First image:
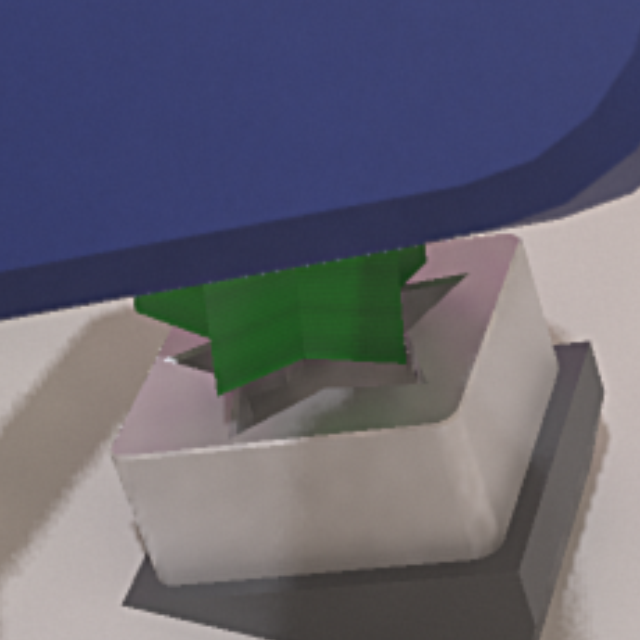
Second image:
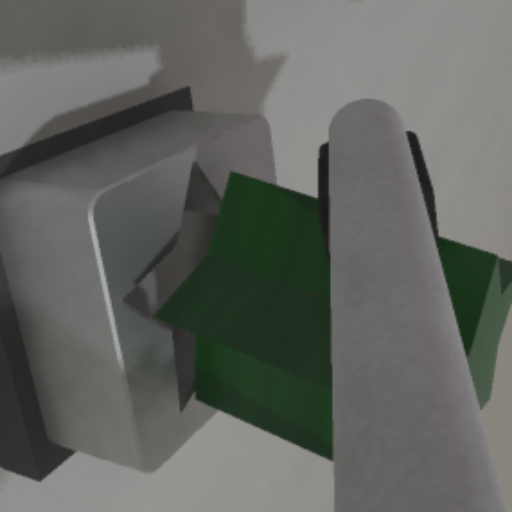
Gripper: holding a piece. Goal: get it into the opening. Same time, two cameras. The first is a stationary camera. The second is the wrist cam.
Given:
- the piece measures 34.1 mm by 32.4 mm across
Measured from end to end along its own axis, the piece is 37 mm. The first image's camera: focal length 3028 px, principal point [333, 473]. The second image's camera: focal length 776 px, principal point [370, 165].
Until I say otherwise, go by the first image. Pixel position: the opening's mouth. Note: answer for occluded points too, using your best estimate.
[319, 341]
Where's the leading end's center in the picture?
[289, 312]
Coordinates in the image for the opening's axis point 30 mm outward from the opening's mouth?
[242, 113]
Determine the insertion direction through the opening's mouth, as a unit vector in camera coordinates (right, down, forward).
[0.28, 0.81, 0.52]
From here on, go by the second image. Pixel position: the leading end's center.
[234, 278]
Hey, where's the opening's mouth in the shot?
[213, 280]
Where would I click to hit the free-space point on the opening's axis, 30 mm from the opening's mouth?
[396, 312]
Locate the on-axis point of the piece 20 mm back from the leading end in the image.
[358, 324]
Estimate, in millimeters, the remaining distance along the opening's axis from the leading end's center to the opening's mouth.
5.0 mm
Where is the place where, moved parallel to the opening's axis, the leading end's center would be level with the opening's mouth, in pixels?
[206, 273]
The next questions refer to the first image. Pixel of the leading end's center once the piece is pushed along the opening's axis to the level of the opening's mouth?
[302, 349]
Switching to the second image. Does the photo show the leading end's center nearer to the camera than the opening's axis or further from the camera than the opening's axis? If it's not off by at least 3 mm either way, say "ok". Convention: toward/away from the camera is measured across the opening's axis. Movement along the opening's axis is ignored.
ok
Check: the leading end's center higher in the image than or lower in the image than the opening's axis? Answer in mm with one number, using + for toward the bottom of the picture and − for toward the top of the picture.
-0.8
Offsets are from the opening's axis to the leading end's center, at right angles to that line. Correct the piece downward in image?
Yes
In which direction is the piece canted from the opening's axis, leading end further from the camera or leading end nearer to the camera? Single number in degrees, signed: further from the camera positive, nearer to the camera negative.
-6
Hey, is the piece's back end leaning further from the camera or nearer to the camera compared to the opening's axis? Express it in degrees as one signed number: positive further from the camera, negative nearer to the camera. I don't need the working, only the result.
6
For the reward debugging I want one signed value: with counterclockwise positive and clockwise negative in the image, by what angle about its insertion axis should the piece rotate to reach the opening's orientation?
-6°
